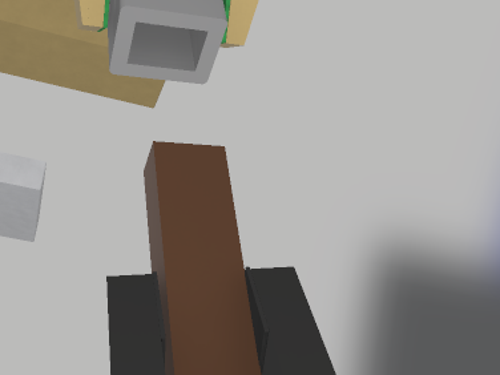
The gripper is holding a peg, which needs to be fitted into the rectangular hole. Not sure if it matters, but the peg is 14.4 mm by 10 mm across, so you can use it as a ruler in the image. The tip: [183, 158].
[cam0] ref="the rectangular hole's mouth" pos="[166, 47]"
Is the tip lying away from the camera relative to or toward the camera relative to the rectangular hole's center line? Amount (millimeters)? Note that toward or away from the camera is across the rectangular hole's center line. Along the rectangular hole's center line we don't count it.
away, 0.3 mm
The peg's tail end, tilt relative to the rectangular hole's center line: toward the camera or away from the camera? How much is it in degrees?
away, 4.2°
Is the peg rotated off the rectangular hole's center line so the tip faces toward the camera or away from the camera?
toward
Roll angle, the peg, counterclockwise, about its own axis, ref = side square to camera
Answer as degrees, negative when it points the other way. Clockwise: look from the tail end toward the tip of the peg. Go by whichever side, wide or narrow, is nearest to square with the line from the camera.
-17.6
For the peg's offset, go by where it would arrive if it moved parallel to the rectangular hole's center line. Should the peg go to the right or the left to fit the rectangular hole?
It should go to the left.
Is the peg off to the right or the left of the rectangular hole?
It's off to the right.
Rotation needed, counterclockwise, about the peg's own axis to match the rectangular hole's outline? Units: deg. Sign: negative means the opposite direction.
0.0
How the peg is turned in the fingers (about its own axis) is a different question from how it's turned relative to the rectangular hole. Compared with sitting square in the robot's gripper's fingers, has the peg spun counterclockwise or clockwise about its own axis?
clockwise
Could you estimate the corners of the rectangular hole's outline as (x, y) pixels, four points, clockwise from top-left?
[135, 21], [208, 31], [195, 71], [126, 63]
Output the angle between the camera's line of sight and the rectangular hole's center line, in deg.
40.9°
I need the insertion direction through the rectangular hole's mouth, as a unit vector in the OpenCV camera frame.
[-0.10, -0.82, 0.56]
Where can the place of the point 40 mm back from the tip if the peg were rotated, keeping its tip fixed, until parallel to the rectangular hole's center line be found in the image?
[205, 343]
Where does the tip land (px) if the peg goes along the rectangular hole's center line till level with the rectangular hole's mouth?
[170, 48]
